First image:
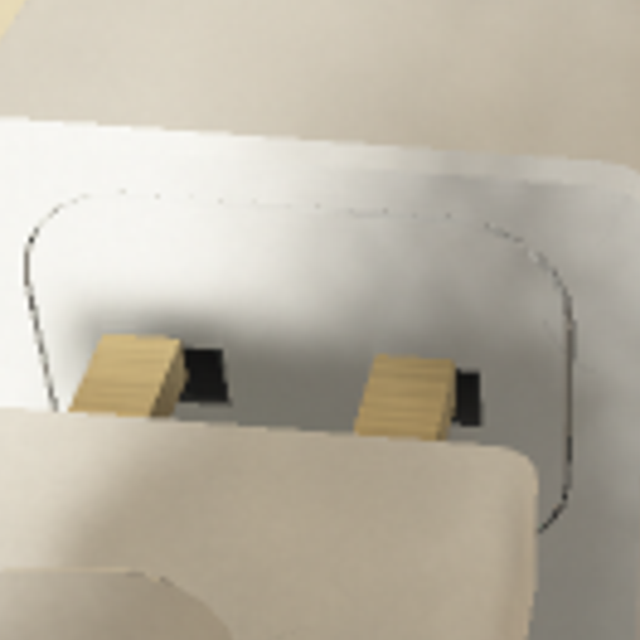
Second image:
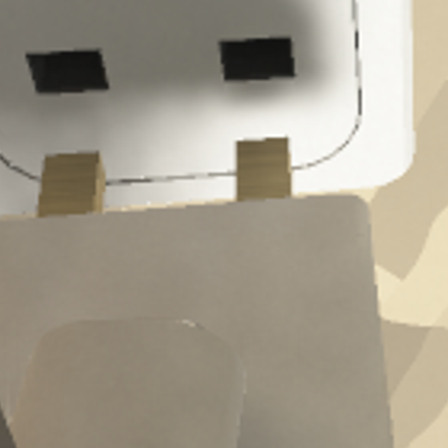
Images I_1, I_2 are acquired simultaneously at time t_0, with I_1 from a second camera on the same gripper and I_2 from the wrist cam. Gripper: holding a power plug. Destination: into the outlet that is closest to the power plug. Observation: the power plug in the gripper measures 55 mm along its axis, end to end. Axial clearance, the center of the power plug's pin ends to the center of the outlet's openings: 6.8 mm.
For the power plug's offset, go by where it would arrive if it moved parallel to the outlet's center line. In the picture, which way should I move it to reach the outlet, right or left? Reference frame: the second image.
left

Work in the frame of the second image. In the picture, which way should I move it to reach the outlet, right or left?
left

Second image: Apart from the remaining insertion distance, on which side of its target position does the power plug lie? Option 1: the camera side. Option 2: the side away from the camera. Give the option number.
2

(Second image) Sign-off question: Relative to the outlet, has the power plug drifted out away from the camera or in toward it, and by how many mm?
Out away from the camera, 7.9 mm
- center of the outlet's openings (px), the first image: (304, 384)
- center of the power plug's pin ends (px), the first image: (281, 362)
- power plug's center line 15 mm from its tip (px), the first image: (237, 489)
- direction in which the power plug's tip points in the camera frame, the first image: [0.12, -0.67, 0.73]
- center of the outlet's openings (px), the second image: (163, 65)
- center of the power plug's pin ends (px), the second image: (170, 155)
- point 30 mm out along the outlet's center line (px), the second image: (153, 251)
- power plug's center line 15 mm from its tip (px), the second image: (166, 247)
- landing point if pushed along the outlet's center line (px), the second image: (172, 117)
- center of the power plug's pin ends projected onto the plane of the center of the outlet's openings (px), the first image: (299, 310)
